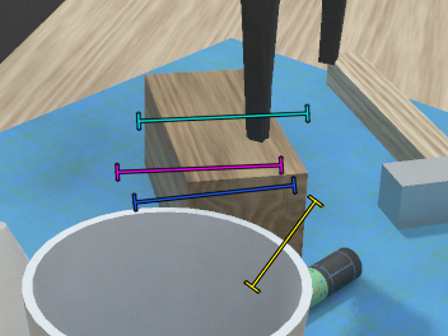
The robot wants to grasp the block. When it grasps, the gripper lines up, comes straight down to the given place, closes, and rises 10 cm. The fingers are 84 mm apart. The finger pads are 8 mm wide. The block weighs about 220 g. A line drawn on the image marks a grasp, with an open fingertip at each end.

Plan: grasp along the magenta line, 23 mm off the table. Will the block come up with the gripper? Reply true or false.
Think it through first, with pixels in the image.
Open fingertips: (117, 172) and (281, 165)
Way in: clear.
The fingers overlap it by 30 mm from their tips.
Width at the pads: 55 mm
Once gripped, the pads press on it head-on.
Weight: about 220 g
Center of mass: (218, 167), 6 mm horizontally from the middle of where it's gripped
The pads can hold that.
Answer: true
